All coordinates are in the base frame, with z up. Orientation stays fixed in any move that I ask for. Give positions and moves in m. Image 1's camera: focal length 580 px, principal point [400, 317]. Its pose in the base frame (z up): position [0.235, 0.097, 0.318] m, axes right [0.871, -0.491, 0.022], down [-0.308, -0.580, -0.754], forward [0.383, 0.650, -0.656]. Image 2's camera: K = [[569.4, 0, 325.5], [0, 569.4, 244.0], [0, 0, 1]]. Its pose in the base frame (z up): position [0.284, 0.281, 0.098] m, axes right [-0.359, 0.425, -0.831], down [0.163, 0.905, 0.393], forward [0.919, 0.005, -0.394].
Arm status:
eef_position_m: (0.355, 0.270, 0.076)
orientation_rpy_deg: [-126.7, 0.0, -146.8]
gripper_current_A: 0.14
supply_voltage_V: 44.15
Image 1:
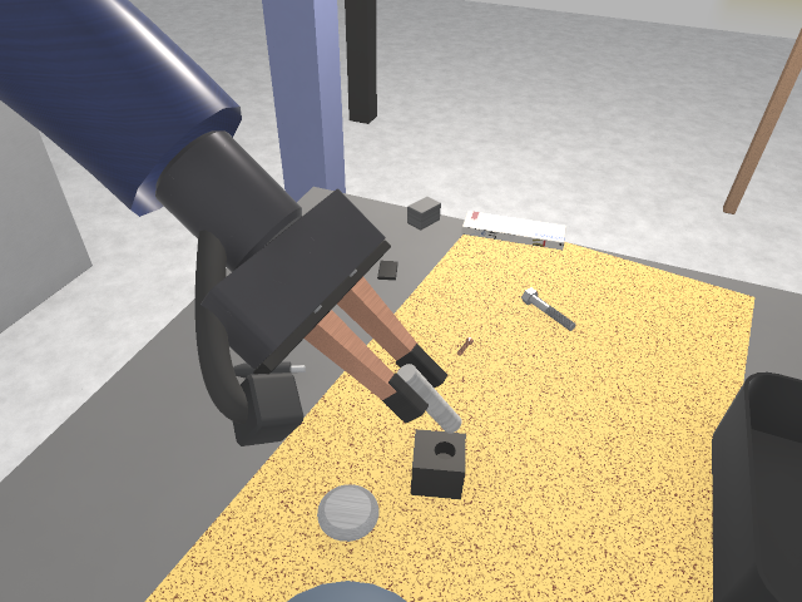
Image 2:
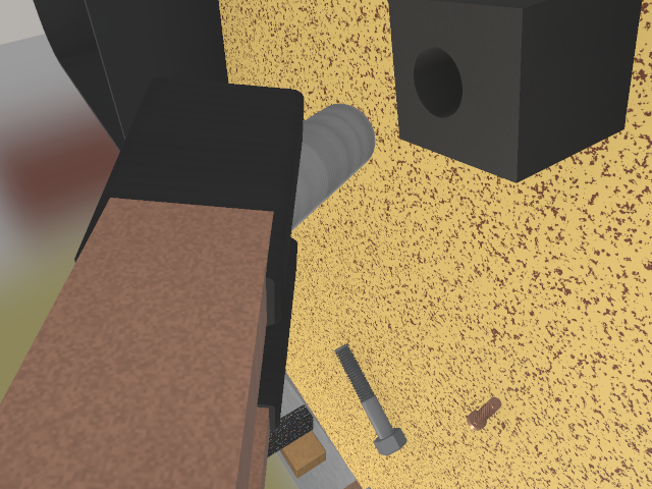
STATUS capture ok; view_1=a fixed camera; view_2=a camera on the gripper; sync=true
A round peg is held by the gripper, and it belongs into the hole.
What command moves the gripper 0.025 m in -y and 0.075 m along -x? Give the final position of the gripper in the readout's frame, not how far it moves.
(0.280, 0.245, 0.076)
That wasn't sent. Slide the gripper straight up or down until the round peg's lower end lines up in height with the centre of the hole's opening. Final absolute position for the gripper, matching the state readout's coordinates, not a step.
(0.355, 0.270, 0.057)
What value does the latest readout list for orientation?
[-126.7, 0.0, -146.8]
